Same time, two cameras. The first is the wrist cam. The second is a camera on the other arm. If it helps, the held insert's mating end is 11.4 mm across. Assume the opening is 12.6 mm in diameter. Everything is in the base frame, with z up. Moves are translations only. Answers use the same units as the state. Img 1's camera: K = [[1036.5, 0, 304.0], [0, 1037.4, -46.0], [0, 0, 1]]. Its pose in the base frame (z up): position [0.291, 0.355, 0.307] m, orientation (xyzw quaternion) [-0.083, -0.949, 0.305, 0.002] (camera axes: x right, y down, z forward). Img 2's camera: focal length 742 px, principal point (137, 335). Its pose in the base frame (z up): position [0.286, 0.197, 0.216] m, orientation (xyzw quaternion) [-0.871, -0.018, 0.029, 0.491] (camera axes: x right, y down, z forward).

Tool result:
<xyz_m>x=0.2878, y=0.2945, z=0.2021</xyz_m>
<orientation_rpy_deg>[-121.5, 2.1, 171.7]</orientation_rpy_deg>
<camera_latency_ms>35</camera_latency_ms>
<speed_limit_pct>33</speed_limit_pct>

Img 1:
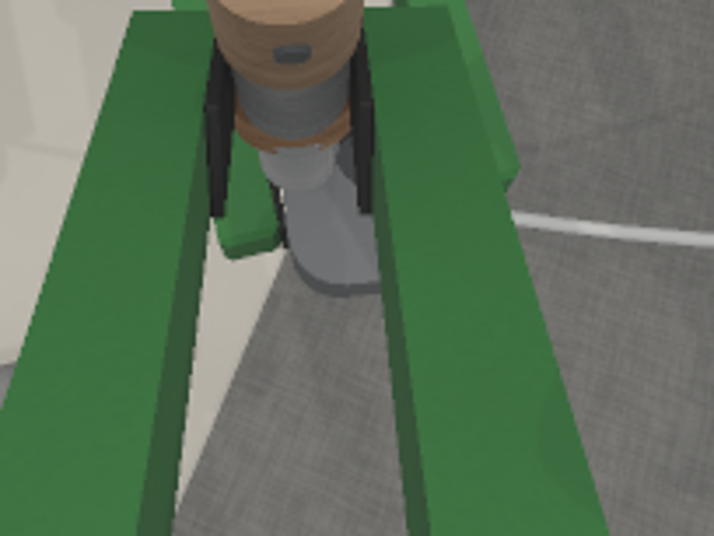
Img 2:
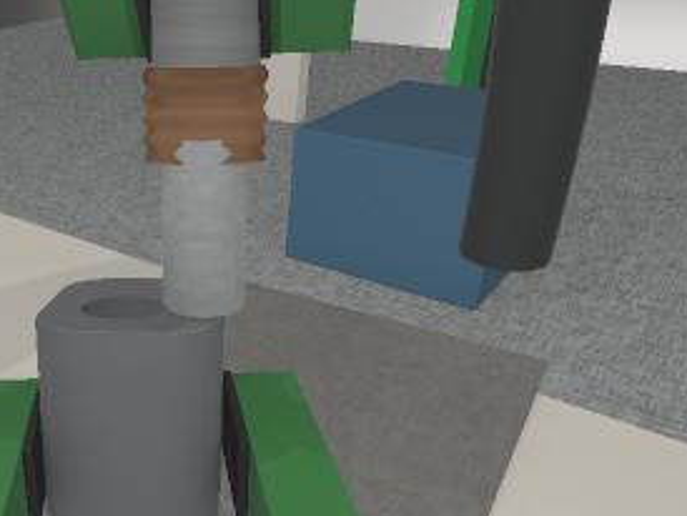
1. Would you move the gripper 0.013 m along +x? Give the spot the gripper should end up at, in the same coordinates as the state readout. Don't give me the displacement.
x=0.3008, y=0.2945, z=0.2021
